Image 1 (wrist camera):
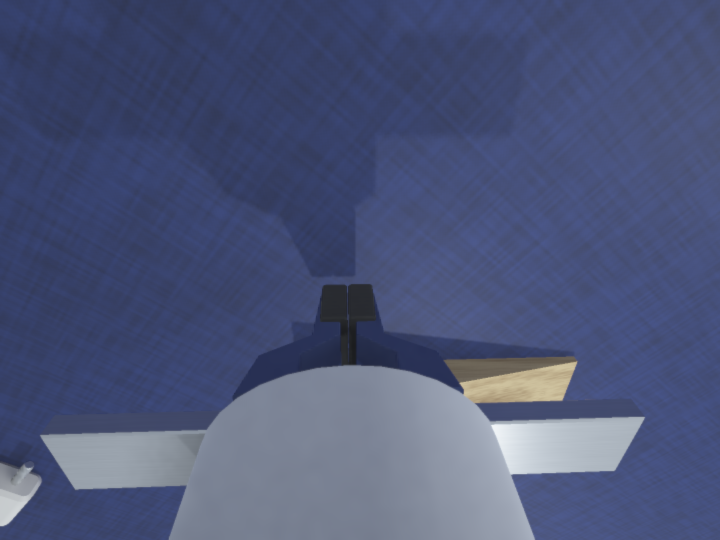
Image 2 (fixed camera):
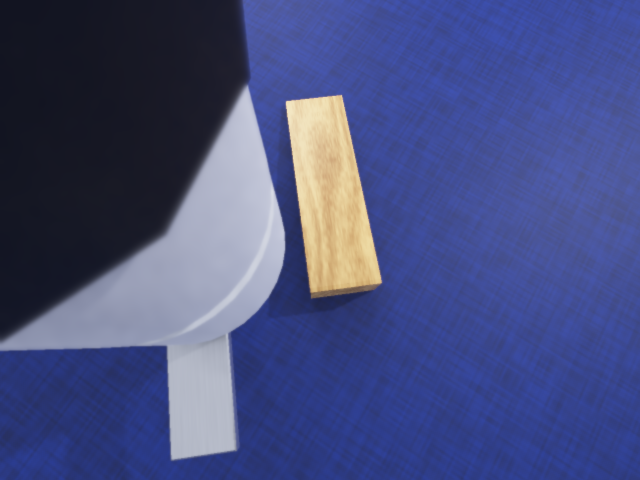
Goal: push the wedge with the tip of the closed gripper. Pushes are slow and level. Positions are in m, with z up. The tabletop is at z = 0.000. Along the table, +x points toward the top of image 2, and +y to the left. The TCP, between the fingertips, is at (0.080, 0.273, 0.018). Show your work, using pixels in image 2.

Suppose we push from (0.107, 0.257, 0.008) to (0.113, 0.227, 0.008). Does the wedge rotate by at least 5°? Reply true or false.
Center of mass: (331, 211)
Path: (265, 223) to (323, 214)
The line of the push goes through the center of mass.
That leaves almost no lever to turn it.
Answer: false
